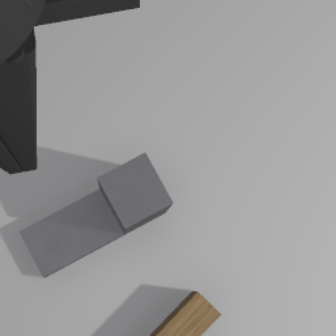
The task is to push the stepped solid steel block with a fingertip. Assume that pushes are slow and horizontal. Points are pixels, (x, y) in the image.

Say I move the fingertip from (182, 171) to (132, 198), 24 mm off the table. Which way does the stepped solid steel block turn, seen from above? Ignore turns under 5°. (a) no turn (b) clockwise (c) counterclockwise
a
